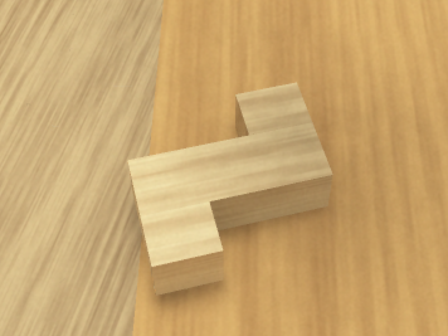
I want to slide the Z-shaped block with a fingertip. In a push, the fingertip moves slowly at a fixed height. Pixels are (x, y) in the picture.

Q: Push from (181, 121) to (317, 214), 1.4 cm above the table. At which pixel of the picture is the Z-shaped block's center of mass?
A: (229, 183)

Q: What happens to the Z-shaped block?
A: It slides, and turns clockwise by about 30° (seen from above).
